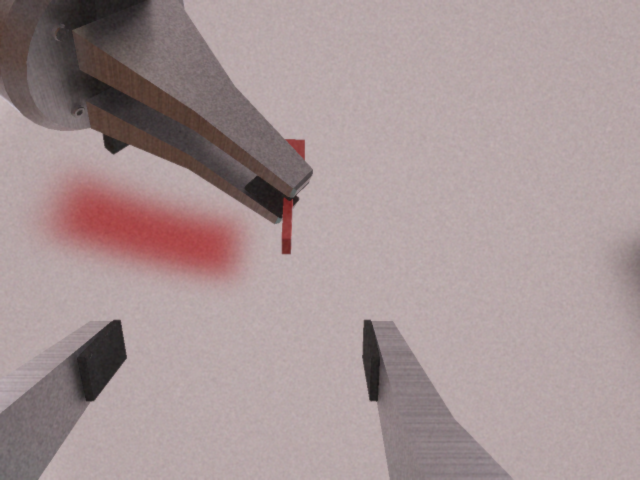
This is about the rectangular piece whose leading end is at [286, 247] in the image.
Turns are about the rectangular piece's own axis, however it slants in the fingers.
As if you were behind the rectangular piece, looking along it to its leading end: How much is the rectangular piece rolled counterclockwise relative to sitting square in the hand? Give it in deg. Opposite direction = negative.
-16
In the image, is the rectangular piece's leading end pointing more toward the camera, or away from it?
toward
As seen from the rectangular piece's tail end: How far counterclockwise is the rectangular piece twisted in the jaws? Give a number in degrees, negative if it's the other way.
-16
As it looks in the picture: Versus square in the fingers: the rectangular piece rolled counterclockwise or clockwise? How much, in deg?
counterclockwise, 16 deg
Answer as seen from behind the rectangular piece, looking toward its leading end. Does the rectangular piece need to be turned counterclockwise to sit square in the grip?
yes
